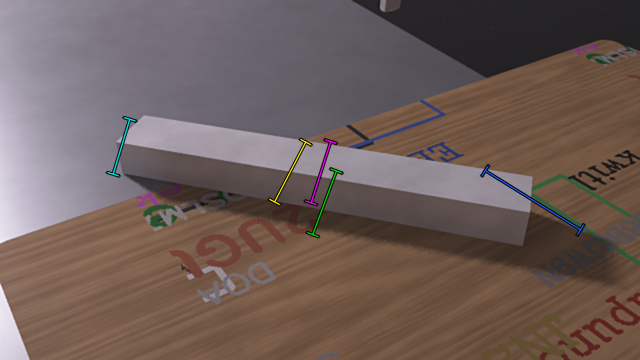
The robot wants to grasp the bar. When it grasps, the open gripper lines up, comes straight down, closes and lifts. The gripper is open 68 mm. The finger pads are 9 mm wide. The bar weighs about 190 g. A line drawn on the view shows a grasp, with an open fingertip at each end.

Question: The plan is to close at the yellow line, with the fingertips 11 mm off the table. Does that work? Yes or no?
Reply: Yes
